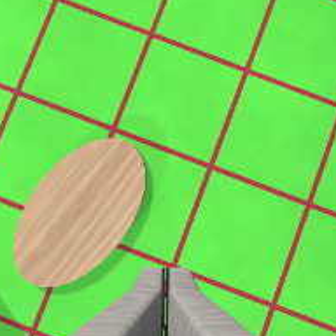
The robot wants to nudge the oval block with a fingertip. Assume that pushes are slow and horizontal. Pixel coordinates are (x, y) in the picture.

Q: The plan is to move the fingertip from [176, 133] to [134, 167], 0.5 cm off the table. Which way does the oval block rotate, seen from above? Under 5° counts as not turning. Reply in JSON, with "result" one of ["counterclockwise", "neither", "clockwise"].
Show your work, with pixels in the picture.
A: In the picture, it goes mostly left.
The center of mass is at [82, 210].
The push's line passes through the center of mass.
Pushing left, through the center of mass, slides it with almost no turn.
Answer: {"result": "neither"}
